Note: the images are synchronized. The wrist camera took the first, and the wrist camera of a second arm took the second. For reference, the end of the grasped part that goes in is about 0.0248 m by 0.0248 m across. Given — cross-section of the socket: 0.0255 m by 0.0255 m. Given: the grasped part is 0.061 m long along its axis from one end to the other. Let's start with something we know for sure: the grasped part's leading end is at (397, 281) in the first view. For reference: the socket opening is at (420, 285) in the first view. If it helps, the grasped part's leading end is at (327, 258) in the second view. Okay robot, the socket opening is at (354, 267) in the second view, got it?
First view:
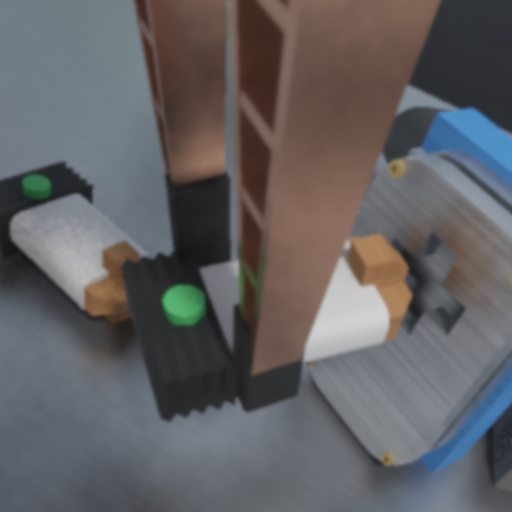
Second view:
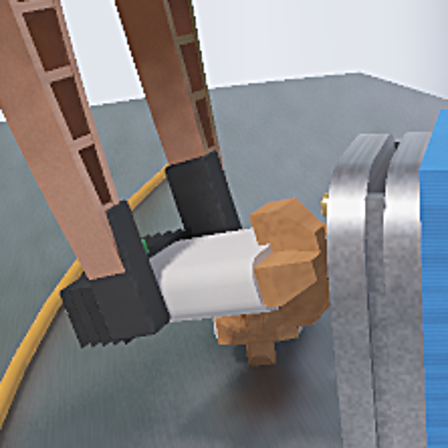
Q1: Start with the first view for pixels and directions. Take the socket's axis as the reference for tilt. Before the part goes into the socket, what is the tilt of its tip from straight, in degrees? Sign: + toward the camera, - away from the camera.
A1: +18°

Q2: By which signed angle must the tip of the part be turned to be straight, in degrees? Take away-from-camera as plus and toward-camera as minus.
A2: +18°

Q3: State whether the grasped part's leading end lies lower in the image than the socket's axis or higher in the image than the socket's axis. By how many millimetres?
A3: higher, 2.6 mm

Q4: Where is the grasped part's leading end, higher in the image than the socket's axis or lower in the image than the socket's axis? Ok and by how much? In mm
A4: higher, 2.6 mm

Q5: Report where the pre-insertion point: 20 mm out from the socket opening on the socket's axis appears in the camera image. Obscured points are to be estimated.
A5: (357, 305)

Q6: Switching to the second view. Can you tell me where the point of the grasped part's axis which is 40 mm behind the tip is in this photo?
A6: (175, 279)

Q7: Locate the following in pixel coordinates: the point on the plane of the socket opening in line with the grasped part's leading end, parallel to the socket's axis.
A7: (356, 258)

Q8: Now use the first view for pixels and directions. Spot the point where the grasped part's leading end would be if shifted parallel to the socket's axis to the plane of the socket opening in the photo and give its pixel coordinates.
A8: (415, 276)

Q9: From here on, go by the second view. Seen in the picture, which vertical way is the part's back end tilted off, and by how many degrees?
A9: Down, 6°
